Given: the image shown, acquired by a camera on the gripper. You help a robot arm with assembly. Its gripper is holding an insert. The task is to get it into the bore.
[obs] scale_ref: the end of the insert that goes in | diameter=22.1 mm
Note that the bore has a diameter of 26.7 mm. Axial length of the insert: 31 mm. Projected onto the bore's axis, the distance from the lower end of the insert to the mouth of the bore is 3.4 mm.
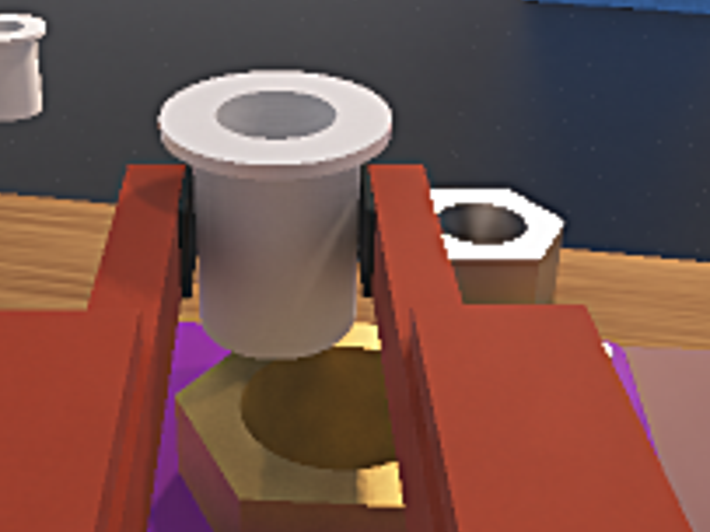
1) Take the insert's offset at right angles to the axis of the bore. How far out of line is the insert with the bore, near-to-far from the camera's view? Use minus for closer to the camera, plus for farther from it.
+16.4 mm
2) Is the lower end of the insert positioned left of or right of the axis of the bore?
Left
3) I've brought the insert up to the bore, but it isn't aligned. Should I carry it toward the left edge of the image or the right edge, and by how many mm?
The right edge, 8.9 mm
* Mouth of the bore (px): (342, 402)
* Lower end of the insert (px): (278, 313)
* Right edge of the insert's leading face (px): (355, 313)
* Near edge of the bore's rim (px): (344, 470)
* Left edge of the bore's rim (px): (240, 402)
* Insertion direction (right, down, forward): [-0.04, 0.90, 0.44]
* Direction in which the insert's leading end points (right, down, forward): [-0.03, 0.88, 0.47]
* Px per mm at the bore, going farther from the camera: 4.7
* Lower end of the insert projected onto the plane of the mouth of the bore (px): (278, 333)
